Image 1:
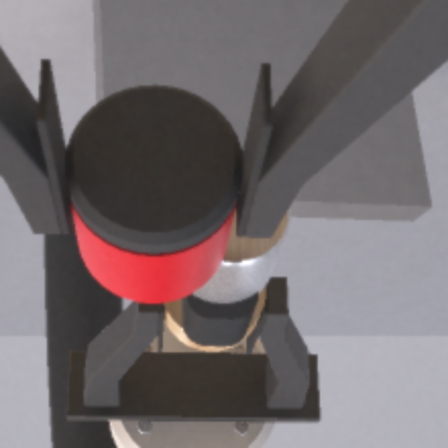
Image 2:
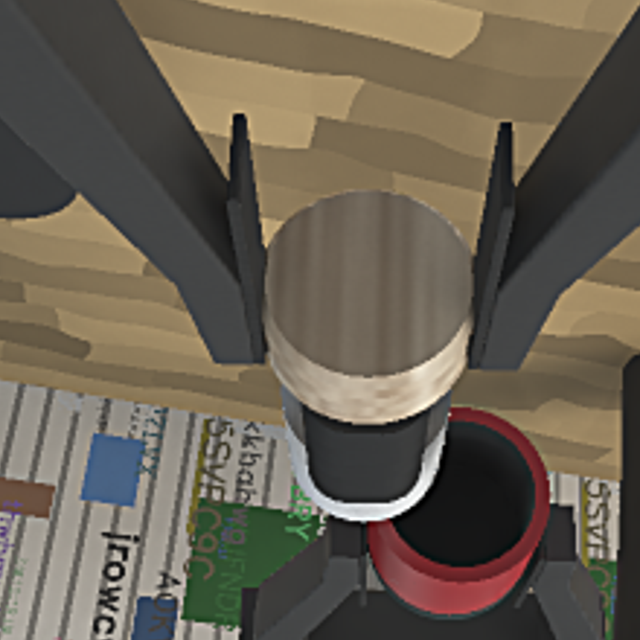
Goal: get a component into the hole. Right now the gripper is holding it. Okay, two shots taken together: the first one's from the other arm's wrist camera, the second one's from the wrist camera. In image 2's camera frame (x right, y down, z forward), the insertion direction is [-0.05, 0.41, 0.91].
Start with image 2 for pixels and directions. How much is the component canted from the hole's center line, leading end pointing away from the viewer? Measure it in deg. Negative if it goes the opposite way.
0.0

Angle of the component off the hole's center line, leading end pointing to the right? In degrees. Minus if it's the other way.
0.0

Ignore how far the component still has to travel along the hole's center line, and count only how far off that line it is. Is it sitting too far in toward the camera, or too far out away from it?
Too far out away from it

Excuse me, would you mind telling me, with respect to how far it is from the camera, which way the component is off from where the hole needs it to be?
Too far from the camera

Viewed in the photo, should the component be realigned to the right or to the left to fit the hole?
Right

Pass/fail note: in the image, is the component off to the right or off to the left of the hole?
Off to the left
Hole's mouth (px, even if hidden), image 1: (153, 231)
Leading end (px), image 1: (231, 209)
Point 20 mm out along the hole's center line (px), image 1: (152, 267)
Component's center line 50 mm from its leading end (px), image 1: (213, 290)
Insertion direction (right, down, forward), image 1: [0.03, -0.39, -0.92]
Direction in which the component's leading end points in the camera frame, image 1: [0.03, -0.39, -0.92]
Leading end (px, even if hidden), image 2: (365, 450)
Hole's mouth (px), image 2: (460, 492)
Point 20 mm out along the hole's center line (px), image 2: (470, 452)
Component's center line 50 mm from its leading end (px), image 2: (368, 320)
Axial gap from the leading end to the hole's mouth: 2.2 mm
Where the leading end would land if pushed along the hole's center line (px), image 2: (365, 454)
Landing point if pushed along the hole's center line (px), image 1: (232, 204)
